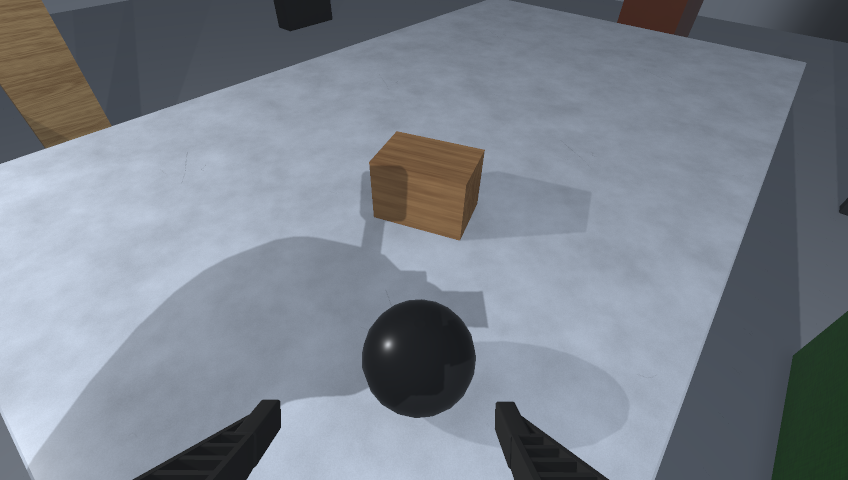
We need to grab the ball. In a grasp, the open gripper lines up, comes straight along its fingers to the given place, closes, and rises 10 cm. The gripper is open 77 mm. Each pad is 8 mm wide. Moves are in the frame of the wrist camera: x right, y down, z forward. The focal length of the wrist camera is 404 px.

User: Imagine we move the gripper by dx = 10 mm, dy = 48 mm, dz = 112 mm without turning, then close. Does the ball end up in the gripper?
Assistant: No

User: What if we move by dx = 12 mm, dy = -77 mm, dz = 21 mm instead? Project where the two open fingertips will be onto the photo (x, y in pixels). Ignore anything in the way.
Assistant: [328, 206] and [514, 208]

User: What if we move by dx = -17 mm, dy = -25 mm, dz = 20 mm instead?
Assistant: [258, 333] and [445, 334]

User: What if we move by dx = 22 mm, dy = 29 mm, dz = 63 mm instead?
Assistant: [367, 418] and [516, 419]
